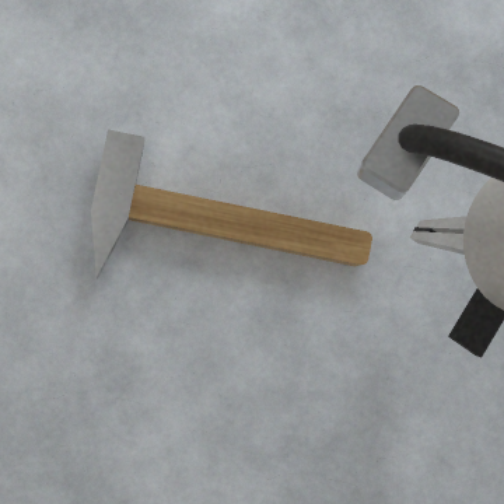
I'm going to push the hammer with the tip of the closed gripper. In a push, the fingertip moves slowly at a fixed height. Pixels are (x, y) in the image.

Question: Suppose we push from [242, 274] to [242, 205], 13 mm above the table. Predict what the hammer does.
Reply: It slides, and turns counterclockwise by about 20° (seen from above).
